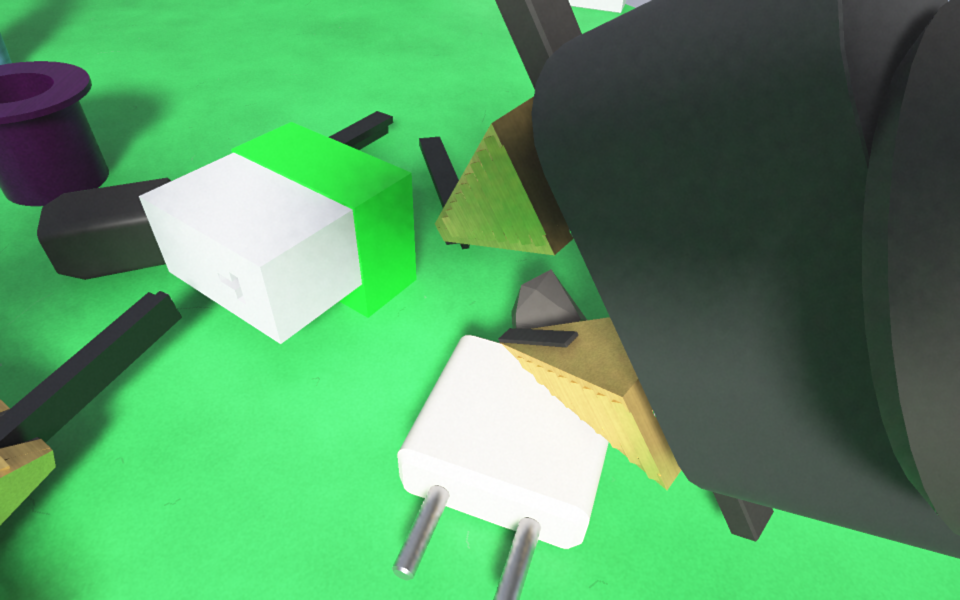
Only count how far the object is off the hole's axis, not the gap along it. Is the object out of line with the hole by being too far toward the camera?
No
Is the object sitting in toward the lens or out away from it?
out
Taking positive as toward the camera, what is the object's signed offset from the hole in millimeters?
-14.3 mm
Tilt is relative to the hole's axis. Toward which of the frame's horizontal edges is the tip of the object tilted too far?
Toward the top edge
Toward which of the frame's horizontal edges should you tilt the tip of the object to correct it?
Toward the bottom edge
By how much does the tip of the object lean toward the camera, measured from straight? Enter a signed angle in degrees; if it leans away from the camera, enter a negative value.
-3°
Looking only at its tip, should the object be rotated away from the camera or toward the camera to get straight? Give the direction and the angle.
Toward the camera, 3°
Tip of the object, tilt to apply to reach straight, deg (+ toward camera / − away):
3°
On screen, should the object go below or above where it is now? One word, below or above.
below
